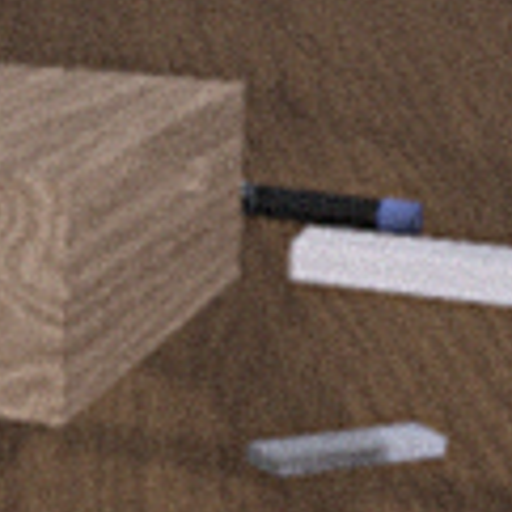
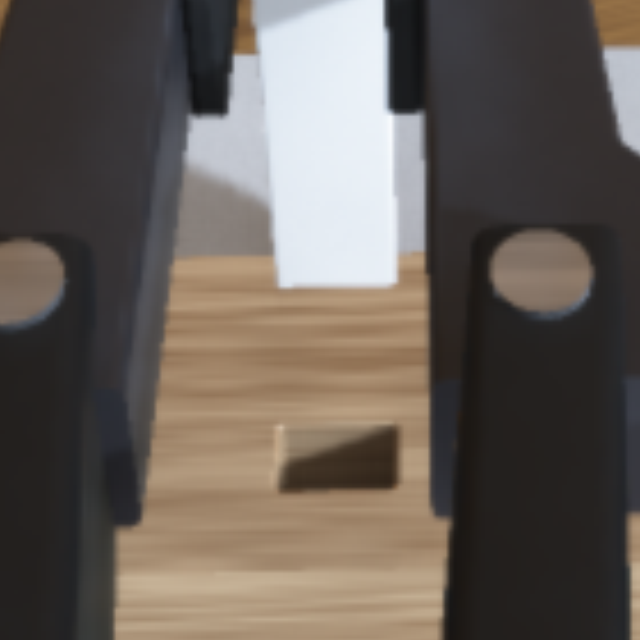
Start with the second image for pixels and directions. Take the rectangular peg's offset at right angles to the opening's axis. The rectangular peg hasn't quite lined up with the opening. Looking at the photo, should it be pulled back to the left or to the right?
It should be pulled back to the left.
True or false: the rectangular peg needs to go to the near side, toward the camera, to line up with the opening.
True
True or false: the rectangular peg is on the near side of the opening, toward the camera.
False
